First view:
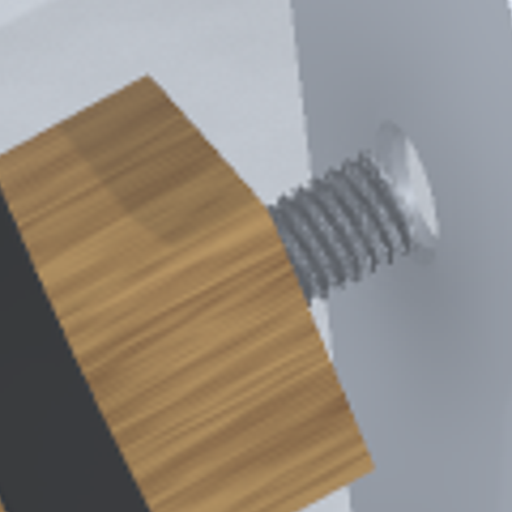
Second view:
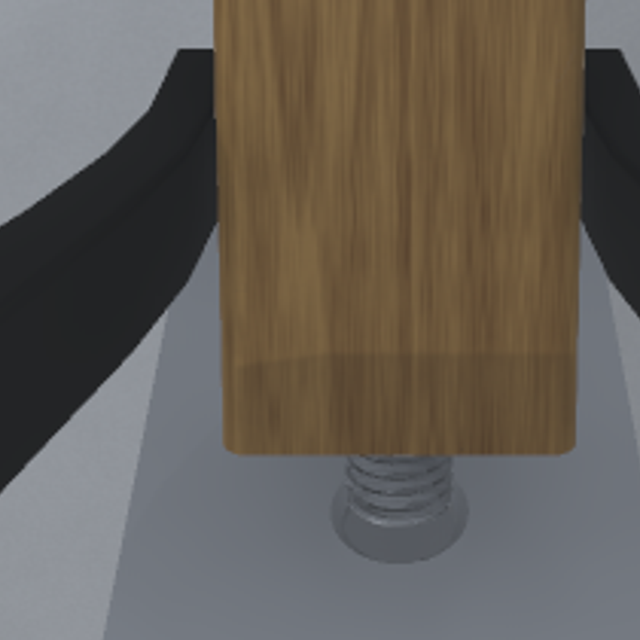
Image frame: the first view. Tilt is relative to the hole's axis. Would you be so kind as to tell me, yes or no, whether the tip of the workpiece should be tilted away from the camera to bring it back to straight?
Yes

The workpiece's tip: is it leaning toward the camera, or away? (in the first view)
toward

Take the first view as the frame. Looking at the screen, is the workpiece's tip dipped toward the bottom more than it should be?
No

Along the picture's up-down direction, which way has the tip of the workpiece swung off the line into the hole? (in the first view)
Upward

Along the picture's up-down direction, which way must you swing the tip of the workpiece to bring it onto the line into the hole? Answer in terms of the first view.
Downward
